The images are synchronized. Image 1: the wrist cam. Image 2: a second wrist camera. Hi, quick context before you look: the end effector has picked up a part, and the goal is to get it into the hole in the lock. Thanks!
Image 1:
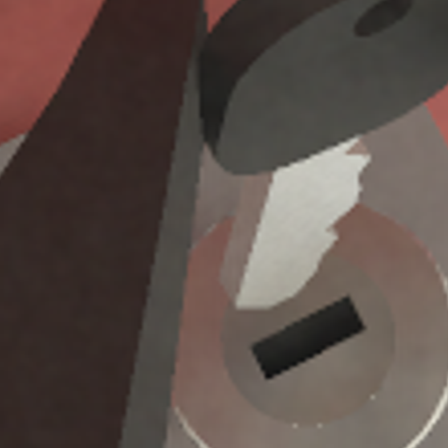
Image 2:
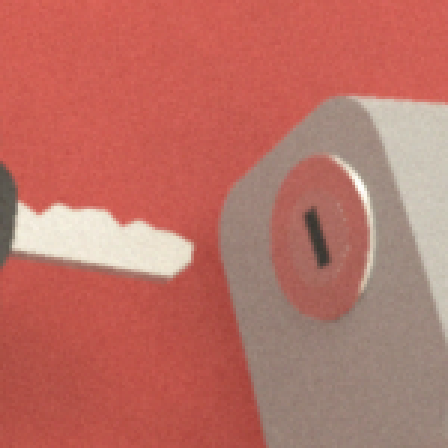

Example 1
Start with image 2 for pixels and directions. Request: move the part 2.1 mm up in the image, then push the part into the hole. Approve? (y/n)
No. Tilt the part's rear end 11 degrees down in the image and 14 degrees towards the camera, pivoting on its tip. Then make that move, and push it straight in.
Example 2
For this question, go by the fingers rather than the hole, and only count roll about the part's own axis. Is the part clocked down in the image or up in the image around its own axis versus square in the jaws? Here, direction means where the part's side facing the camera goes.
up
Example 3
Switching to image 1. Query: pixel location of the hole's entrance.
[308, 337]
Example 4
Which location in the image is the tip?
[272, 287]
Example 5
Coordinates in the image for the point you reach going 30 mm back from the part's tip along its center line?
[340, 79]
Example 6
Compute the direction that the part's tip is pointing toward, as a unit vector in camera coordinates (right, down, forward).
[-0.16, 0.50, 0.85]
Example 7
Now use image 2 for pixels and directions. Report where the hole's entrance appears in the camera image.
[316, 237]
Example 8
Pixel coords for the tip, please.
[188, 255]
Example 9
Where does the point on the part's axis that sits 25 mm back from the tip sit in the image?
[10, 224]
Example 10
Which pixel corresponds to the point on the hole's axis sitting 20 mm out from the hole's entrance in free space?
[205, 240]
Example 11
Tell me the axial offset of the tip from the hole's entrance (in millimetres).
22.6 mm
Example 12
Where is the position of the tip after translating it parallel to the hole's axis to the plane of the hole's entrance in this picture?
[316, 251]
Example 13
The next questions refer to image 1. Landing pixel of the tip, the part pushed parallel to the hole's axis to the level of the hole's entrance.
[282, 336]
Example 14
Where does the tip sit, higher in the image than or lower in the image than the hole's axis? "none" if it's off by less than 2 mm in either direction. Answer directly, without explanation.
none
